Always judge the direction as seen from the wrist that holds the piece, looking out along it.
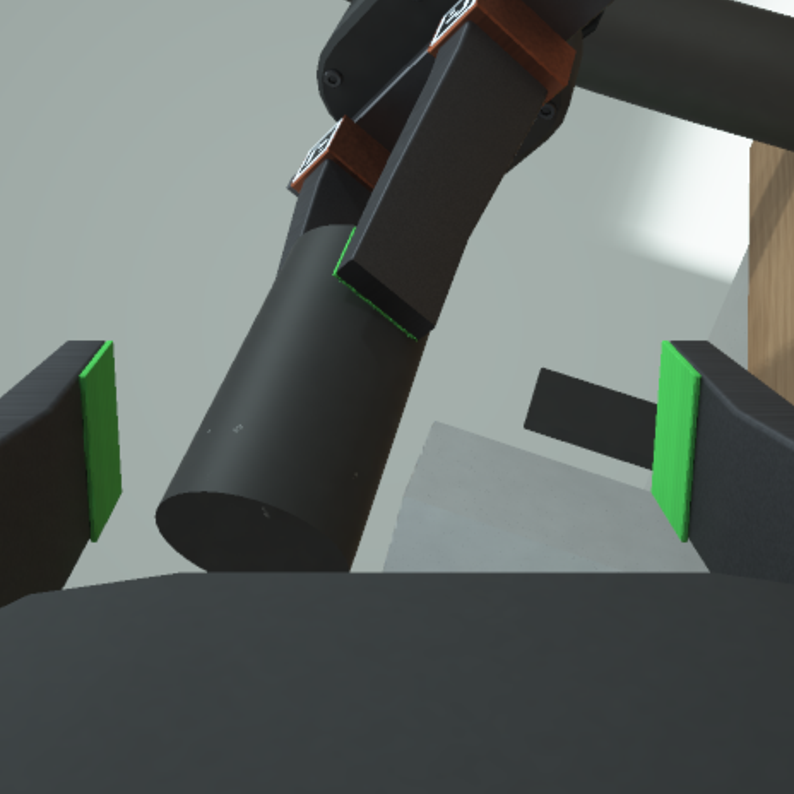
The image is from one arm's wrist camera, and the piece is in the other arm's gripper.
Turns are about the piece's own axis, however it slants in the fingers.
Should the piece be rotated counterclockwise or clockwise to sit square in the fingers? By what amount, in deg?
31 deg counterclockwise
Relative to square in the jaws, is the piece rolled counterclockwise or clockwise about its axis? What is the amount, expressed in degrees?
31 deg clockwise
